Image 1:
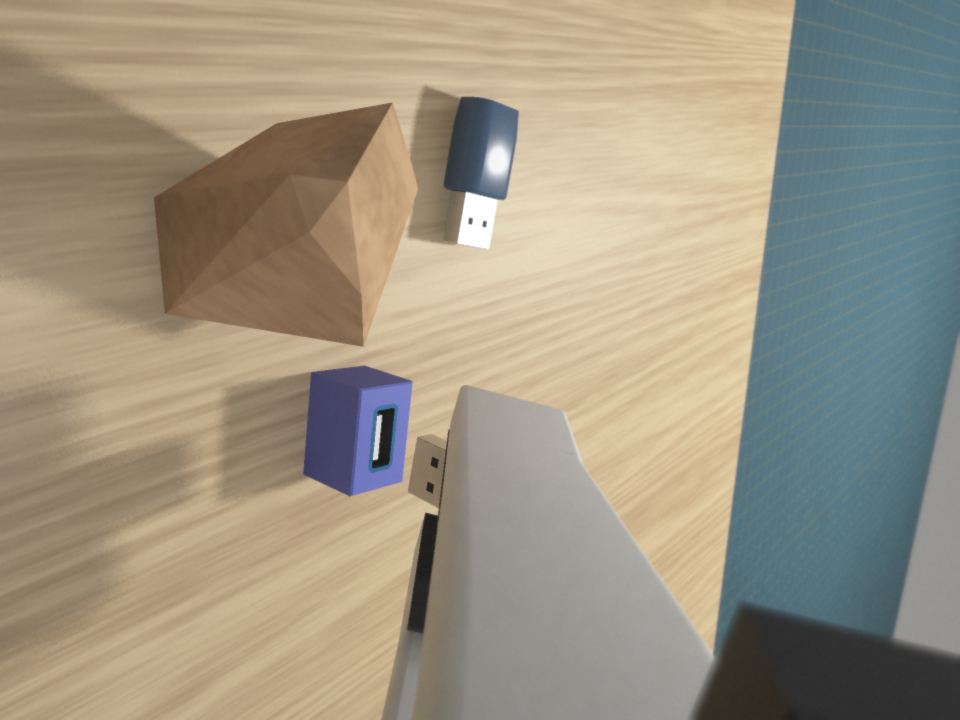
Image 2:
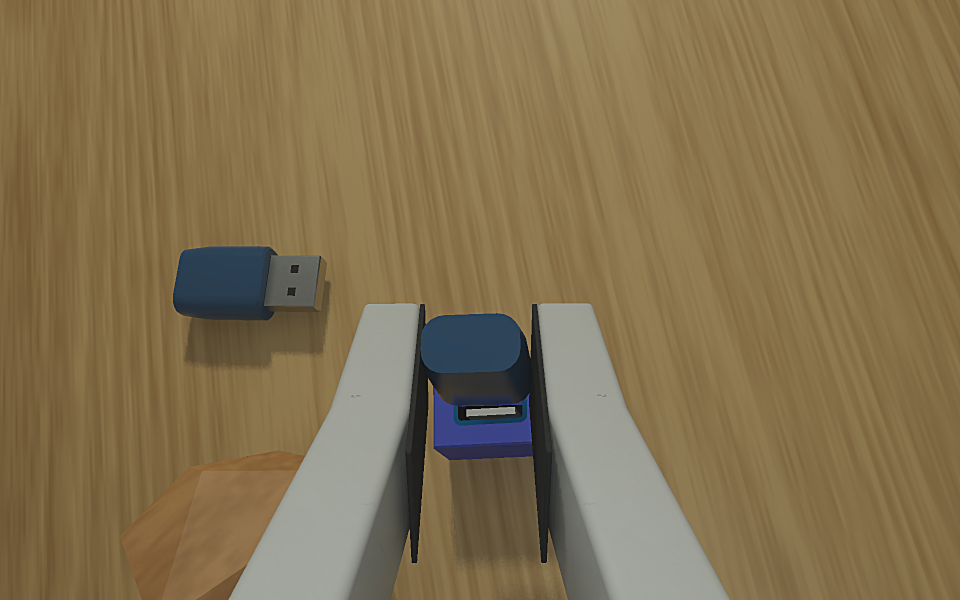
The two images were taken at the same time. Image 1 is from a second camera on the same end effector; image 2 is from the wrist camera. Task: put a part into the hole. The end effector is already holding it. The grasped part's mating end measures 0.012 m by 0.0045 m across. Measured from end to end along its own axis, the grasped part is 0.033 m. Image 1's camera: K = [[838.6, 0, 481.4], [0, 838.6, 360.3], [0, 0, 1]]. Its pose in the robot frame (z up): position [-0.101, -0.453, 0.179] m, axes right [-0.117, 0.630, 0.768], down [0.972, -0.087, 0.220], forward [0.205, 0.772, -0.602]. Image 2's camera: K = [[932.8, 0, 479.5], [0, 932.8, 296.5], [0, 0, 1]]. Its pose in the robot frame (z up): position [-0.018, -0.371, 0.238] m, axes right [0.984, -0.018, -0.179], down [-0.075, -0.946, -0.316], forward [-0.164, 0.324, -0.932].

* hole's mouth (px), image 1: (383, 438)
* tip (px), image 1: (419, 462)
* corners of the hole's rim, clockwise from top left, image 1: (377, 410), (394, 407), (389, 464), (371, 469)
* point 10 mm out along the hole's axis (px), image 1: (418, 451)
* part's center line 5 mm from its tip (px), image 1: (437, 471)
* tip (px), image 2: (491, 393)
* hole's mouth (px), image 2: (489, 406)
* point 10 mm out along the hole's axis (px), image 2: (480, 394)
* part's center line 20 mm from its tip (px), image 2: (479, 365)
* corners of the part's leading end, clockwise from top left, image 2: (458, 382), (523, 380), (524, 404), (458, 406)
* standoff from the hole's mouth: 11 mm
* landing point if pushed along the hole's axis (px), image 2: (500, 405)
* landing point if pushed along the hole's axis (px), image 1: (382, 447)
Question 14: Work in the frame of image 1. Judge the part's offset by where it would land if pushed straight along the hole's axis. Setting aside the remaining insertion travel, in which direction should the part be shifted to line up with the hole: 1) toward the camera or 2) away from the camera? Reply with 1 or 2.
1
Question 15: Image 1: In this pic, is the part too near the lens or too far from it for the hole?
Too far
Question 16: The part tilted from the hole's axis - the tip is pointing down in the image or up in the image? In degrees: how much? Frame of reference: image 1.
3° up
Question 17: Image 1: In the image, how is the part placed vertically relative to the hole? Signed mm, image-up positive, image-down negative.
-2 mm
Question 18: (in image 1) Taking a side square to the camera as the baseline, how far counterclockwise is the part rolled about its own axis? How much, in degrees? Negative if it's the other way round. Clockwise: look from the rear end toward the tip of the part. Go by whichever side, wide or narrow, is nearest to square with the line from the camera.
27
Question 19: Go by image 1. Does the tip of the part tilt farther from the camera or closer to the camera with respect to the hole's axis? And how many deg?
2° closer
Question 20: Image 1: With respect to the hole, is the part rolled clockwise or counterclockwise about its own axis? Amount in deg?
1° clockwise
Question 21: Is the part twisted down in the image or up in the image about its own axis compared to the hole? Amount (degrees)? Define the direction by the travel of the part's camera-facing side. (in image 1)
1° up
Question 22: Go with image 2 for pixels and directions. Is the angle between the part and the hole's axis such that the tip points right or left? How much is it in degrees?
4° left
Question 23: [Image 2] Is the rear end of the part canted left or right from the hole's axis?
right
